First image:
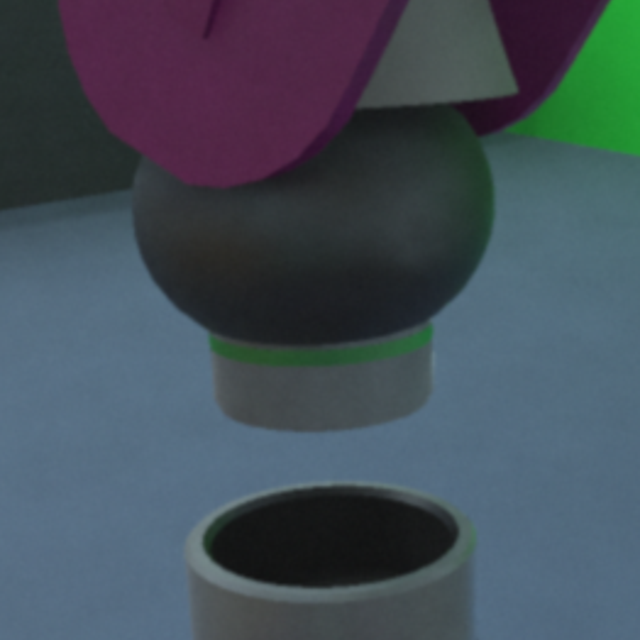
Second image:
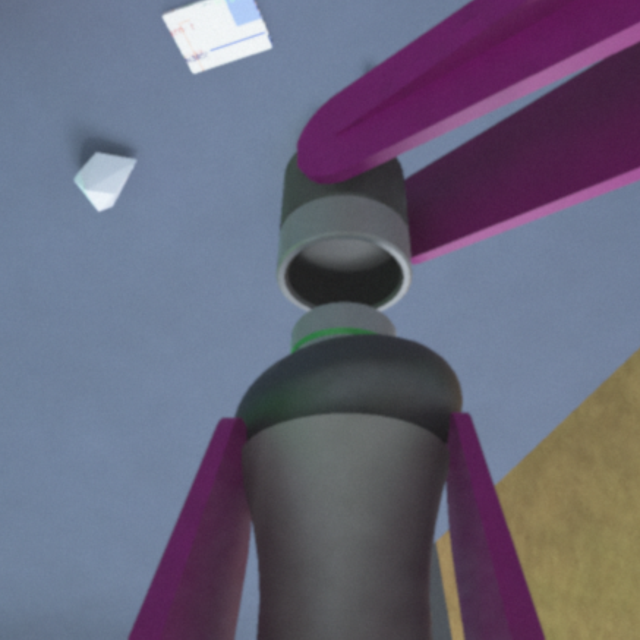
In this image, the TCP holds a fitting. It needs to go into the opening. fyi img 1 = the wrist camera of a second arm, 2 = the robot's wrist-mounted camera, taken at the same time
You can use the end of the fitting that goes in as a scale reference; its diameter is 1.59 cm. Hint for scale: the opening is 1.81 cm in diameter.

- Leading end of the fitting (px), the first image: [324, 399]
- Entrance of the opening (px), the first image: [330, 531]
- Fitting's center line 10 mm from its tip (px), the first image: [317, 262]
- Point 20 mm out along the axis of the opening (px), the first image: [318, 268]
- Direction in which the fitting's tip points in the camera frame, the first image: [0.04, 0.96, 0.29]
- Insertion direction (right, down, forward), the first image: [0.04, 0.96, 0.29]
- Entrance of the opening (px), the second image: [344, 279]
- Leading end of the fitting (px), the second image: [344, 332]
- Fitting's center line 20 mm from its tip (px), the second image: [344, 457]
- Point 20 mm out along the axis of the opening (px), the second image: [344, 388]
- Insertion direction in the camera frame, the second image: [-0.01, -0.75, 0.67]
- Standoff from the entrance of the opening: 10.4 mm
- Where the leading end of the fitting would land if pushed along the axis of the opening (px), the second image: [344, 279]
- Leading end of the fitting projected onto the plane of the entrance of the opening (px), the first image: [330, 531]
